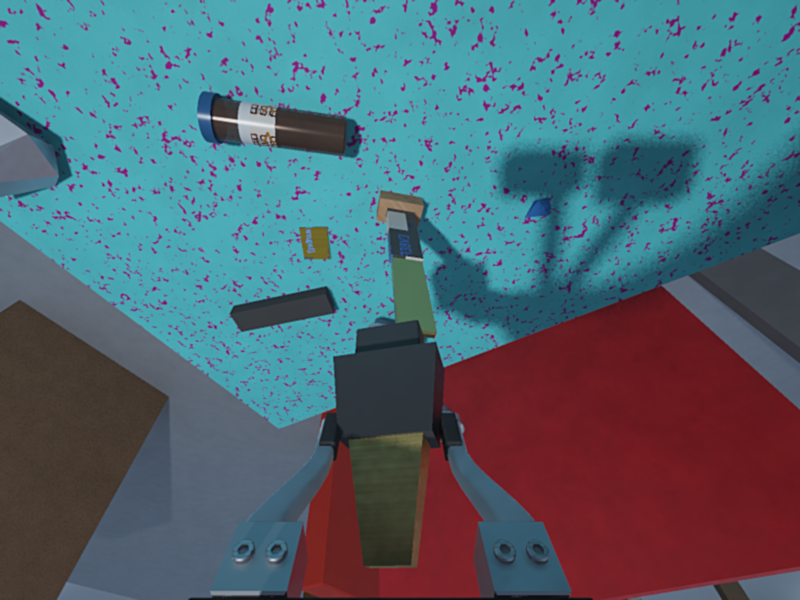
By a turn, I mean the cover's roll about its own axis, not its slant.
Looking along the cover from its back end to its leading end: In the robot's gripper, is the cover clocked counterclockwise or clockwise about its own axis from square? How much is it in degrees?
15° counterclockwise
